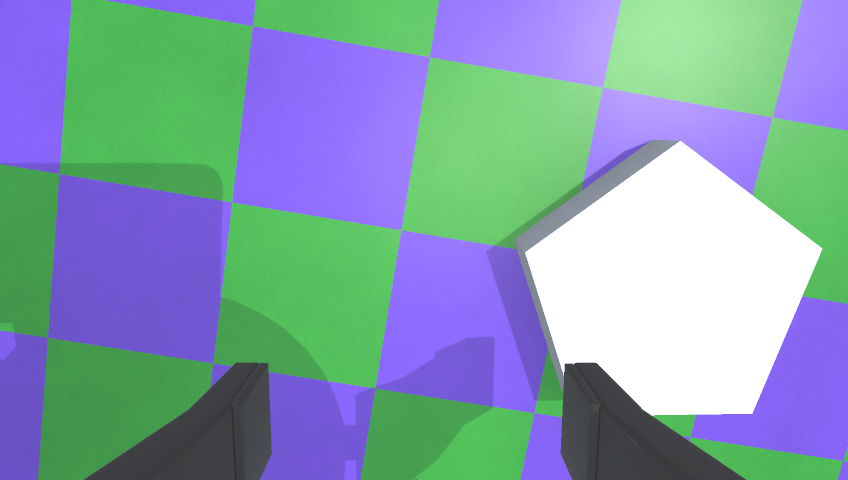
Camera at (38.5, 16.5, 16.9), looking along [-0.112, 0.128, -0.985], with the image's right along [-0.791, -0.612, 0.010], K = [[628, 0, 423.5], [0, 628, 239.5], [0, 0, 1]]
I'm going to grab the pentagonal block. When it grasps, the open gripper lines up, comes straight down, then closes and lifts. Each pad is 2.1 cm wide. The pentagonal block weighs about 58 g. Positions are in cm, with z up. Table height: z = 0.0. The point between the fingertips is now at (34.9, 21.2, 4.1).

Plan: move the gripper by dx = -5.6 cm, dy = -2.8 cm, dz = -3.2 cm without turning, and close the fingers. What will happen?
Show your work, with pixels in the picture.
Open fingertips: (527, 398) and (760, 398)
Their height above the table: 0.9 cm
Way in: clear.
The fingers overlap it by 0.9 cm from their tips.
Width at the pads: 5.1 cm
Once gripped, the pads press on it about 20° from head-on.
Weight: about 58 g
Center of mass: (657, 288), 2.8 cm horizontally from the middle of where it's gripped
The pads can hold that.
Answer: It's held firmly, and lifts cleanly.

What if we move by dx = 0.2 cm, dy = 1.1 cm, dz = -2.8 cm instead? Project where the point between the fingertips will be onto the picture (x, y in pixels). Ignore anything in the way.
(387, 388)

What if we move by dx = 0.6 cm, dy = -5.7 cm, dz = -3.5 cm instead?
(533, 170)
